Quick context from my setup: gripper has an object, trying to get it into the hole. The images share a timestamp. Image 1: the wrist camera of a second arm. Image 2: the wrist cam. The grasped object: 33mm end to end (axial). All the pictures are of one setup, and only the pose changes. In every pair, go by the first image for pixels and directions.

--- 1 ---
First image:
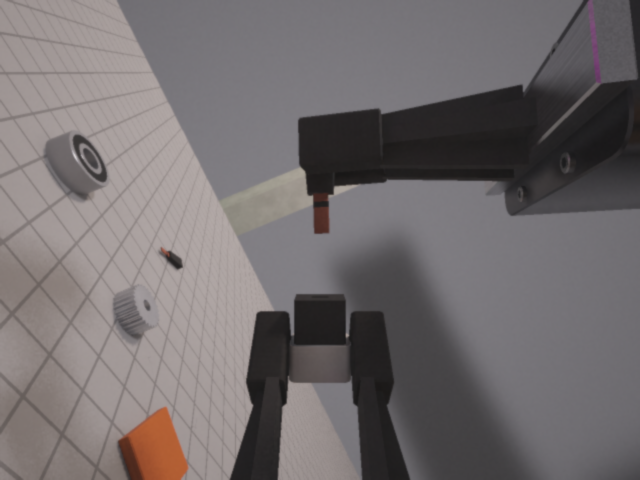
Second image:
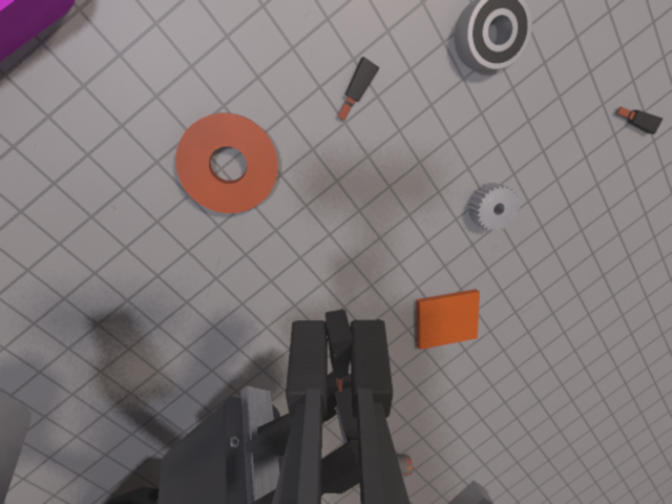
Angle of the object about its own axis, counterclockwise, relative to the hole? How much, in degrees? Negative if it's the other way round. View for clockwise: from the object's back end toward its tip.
-2
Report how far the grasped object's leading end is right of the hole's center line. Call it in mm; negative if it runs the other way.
0.5
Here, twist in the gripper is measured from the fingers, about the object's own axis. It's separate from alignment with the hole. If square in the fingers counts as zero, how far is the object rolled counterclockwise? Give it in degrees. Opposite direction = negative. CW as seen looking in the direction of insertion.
10
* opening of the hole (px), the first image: (320, 297)
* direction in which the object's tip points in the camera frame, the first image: [0.03, 0.99, -0.10]
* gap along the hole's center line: 19.7 mm

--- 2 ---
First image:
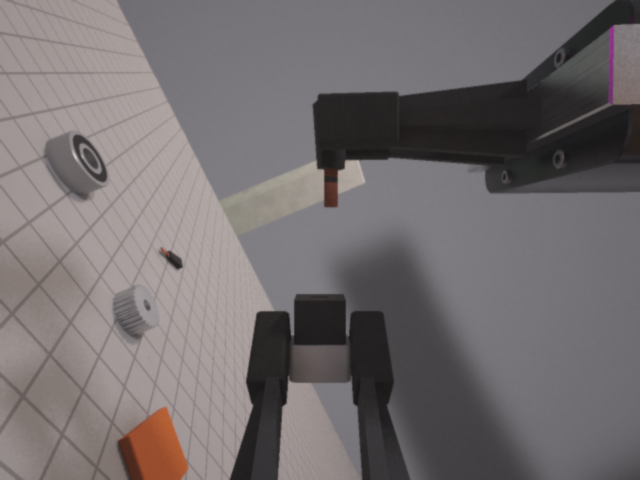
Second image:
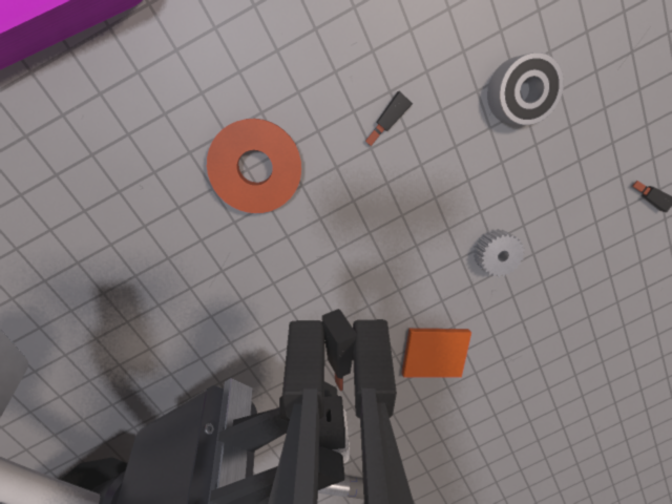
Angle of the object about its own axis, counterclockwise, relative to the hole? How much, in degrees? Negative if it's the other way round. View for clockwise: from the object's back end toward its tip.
23
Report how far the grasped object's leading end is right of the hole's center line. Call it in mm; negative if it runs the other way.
3.4
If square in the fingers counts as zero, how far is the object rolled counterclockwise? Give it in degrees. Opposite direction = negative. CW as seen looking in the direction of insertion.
27
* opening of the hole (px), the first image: (320, 297)
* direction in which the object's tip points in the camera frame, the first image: [0.00, 1.00, 0.02]
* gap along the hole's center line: 28.0 mm

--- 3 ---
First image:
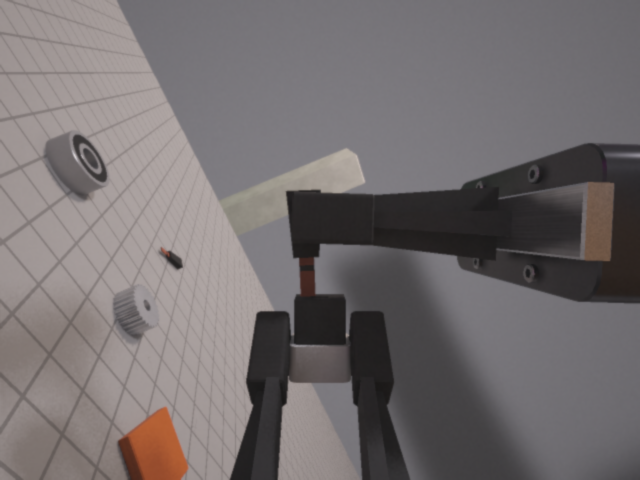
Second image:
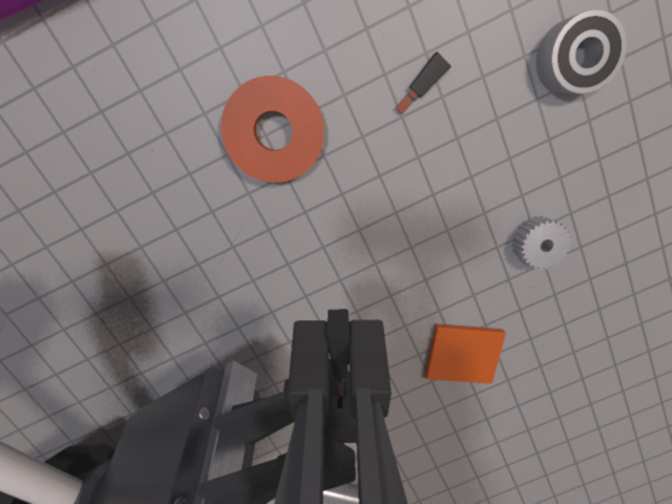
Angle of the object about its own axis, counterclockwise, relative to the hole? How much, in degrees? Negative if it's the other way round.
0
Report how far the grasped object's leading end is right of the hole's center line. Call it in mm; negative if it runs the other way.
-3.7
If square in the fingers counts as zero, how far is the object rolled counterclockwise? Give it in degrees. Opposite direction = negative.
0
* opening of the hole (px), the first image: (320, 297)
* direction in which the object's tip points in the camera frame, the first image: [0.04, 1.00, 0.05]
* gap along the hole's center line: 0.2 mm

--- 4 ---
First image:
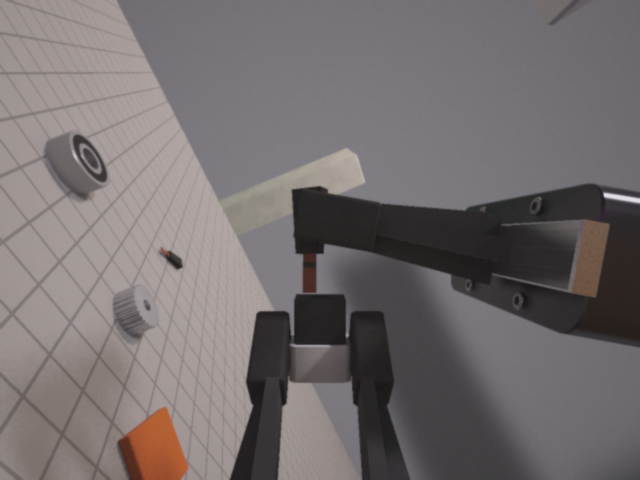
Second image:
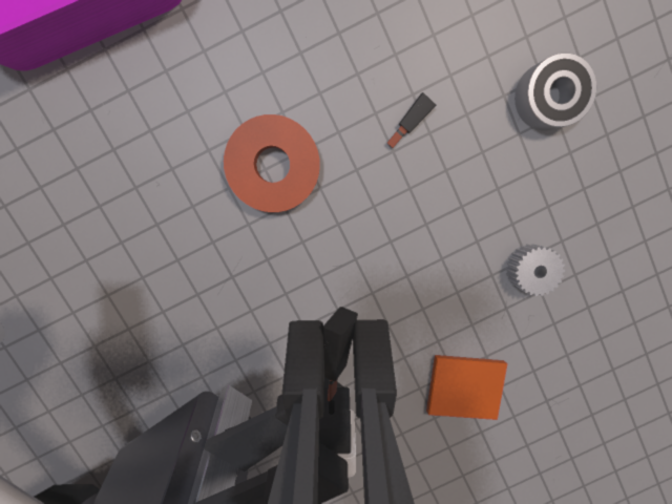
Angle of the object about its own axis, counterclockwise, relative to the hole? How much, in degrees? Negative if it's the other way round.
-28
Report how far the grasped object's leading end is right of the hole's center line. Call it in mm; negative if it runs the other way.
-3.3
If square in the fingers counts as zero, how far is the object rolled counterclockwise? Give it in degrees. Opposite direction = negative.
-29
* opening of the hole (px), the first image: (320, 297)
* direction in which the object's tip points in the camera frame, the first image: [0.00, 1.00, -0.09]
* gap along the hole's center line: 1.3 mm
